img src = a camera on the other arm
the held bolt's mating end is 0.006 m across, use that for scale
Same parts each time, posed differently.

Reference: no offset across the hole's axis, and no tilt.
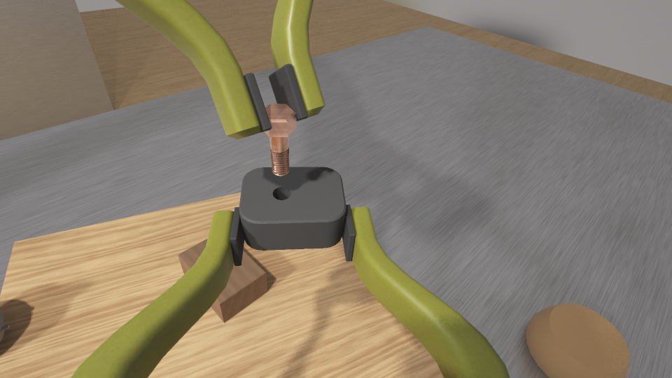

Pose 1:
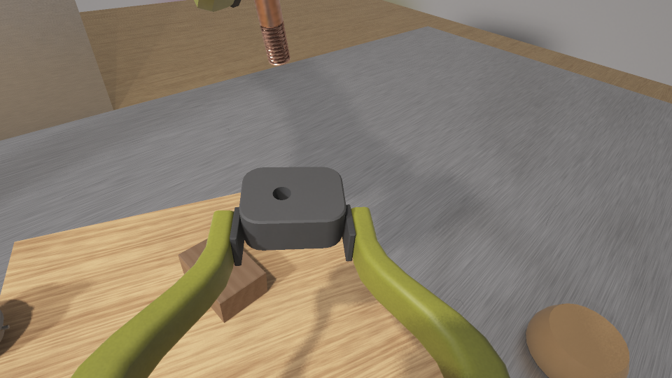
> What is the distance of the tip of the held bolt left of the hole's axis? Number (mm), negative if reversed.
-1.1
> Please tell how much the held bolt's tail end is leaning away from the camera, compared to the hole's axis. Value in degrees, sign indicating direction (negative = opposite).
-5.1
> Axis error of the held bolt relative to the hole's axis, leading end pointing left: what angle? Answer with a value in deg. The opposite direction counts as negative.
-8.8
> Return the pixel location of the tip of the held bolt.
(279, 59)
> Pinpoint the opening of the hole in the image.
(281, 193)

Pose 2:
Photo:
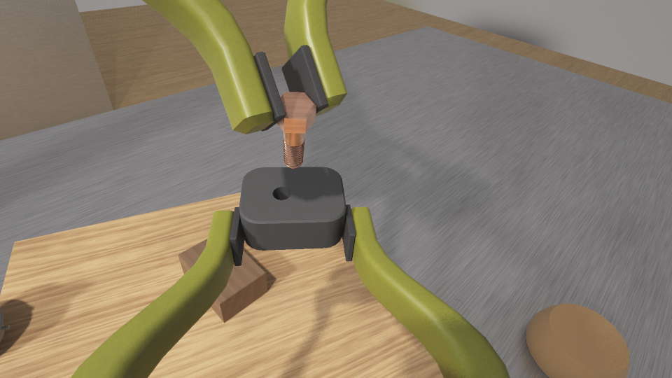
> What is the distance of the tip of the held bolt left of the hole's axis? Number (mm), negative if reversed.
-4.1
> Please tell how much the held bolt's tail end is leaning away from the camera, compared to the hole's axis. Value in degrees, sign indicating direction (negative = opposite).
-11.3
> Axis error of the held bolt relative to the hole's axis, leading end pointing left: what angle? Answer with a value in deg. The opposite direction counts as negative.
1.3
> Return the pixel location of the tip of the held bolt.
(293, 161)
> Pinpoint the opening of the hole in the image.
(281, 193)

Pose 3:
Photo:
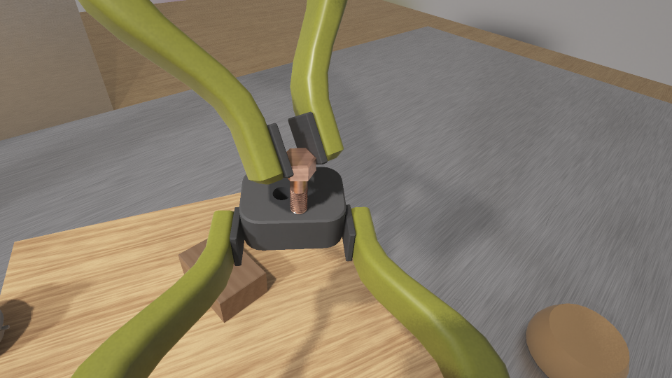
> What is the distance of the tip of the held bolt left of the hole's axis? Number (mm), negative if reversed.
-5.8
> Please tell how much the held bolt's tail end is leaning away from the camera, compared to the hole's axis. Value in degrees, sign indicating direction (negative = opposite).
0.0
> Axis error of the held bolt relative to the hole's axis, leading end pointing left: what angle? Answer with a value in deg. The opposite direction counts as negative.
0.0
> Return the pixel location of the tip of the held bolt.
(298, 208)
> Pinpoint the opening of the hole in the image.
(281, 193)
